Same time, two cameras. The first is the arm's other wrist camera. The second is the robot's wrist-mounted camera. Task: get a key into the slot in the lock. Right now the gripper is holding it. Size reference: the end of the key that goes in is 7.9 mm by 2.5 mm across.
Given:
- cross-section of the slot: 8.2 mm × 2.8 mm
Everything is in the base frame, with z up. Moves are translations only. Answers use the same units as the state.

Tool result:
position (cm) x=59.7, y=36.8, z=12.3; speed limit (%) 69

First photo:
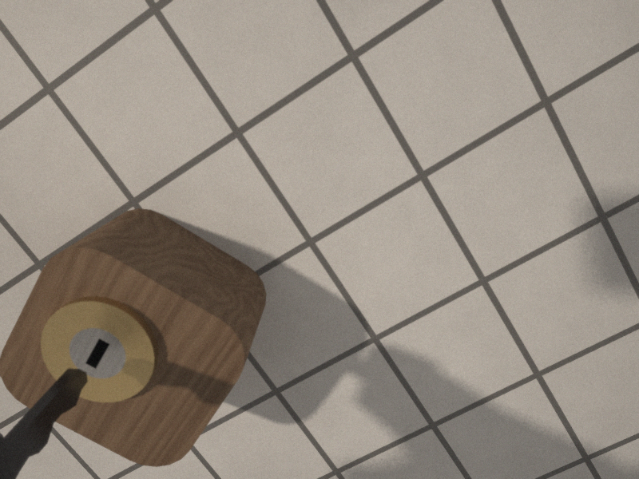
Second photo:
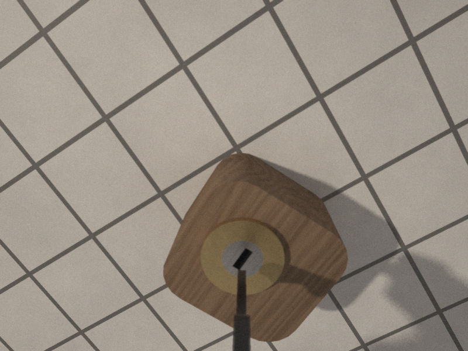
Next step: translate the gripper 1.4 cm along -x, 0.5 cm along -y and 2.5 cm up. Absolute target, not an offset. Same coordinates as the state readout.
x=58.3, y=36.3, z=14.8
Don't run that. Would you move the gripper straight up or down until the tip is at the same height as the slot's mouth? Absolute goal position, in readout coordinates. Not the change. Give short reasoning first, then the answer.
Now at x=59.7, y=36.8, z=12.3
Move by x=0.0, y=0.0, z=-0.8
x: 59.7 + 0.0 = 59.7
y: 36.8 + 0.0 = 36.8
z: 12.3 - 0.8 = 11.5
=> x=59.7, y=36.8, z=11.5
